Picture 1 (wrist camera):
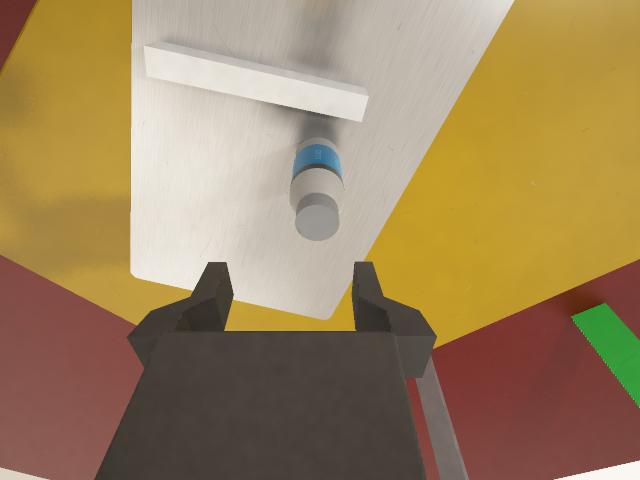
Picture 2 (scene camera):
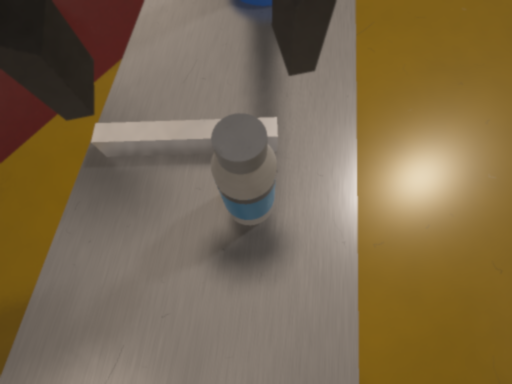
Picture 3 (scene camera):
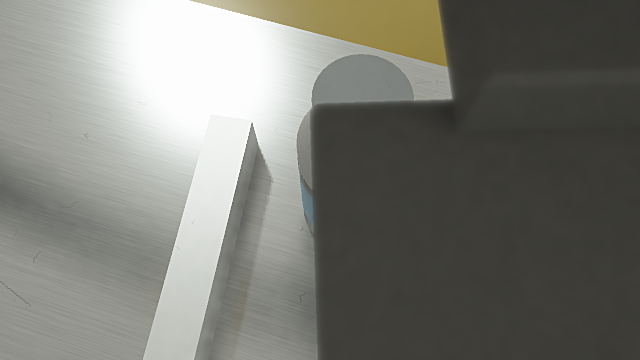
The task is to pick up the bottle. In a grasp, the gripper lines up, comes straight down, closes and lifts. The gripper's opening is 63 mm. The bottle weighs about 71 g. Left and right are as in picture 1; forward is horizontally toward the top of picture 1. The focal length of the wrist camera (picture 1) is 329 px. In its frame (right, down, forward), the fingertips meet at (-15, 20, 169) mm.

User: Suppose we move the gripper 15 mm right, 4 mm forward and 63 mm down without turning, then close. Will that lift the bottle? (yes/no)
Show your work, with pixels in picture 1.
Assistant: Open fingertips: (272, 207) and (367, 207)
Their height above the table: 82 mm
Way in: clear.
The fingers overlap it by 15 mm from their tips.
Width at the pads: 27 mm
Once gripped, the pads press on it head-on.
Weight: about 71 g
Center of mass: (317, 183), 3 mm horizontally from the middle of where it's gripped
The pads can hold that.
Answer: yes

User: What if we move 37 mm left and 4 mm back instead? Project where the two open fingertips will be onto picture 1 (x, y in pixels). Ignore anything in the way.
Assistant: (160, 285) and (281, 285)

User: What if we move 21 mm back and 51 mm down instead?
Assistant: (251, 247) and (344, 247)
